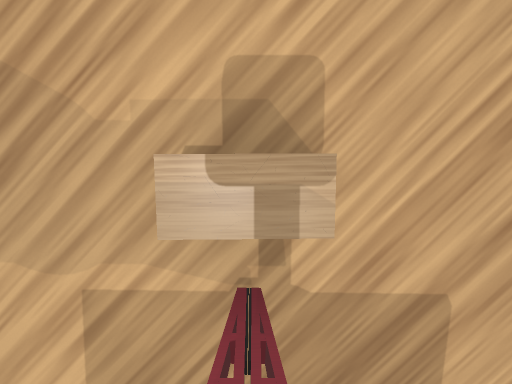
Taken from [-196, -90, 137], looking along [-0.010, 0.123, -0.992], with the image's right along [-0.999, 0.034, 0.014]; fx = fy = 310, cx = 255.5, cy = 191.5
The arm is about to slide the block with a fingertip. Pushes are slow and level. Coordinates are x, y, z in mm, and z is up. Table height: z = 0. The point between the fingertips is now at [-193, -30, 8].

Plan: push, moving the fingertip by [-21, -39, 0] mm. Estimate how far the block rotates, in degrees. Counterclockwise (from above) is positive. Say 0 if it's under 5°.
18

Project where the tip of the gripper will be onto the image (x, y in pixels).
[294, 203]

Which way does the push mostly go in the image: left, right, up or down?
up

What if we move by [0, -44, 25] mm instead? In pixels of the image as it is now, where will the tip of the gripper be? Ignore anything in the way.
[243, 202]

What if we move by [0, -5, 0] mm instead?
[248, 282]

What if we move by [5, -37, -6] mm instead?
[233, 207]
